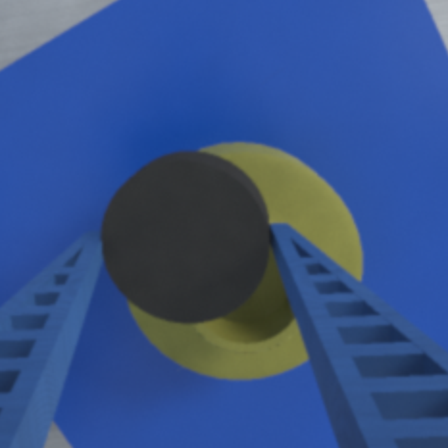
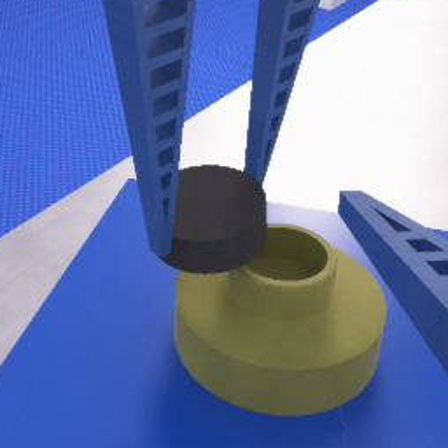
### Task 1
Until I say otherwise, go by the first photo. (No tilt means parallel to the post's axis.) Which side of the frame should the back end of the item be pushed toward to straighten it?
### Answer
Right
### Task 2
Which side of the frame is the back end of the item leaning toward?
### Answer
Left
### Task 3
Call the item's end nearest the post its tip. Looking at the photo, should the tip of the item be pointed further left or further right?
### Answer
It should be pointed further left.
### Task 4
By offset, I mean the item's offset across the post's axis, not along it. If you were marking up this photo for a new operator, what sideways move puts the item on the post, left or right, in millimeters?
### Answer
Right, 13.0 mm
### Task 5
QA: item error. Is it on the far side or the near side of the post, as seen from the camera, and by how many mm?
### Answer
Near side, 24.3 mm
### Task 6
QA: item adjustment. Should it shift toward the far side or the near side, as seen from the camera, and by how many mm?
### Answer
Far side, 24.3 mm
